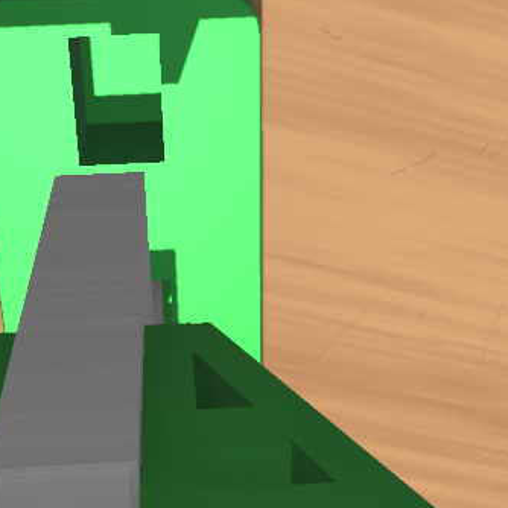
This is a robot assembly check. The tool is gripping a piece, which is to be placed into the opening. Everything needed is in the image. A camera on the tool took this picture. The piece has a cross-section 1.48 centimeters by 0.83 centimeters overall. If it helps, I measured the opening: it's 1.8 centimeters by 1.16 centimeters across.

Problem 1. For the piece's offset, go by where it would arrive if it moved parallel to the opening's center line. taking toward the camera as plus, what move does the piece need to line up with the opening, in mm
+1 mm
